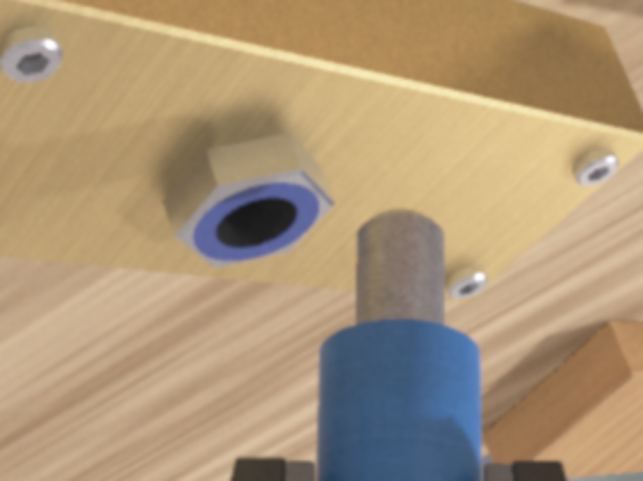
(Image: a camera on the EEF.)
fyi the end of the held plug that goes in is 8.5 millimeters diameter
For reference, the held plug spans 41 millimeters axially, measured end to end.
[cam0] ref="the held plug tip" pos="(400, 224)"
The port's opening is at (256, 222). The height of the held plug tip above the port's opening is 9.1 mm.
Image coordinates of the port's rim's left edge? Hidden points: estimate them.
(216, 238)

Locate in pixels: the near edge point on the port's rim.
(247, 202)

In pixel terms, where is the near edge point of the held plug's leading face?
(396, 208)

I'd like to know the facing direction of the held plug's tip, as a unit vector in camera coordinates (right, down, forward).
[0.01, -0.95, 0.30]

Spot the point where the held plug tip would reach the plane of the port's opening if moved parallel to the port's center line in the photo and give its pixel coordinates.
(371, 148)

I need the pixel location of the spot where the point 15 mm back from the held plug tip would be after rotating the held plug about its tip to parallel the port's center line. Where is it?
(452, 357)

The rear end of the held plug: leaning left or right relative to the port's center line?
Left

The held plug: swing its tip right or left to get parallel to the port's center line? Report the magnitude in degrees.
19° left

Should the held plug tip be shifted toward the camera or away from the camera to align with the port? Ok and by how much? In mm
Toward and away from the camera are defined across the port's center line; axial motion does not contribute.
5.5 mm away

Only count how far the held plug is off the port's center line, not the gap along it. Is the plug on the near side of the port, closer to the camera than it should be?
Yes

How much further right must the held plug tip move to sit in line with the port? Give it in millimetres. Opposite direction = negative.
-13.4
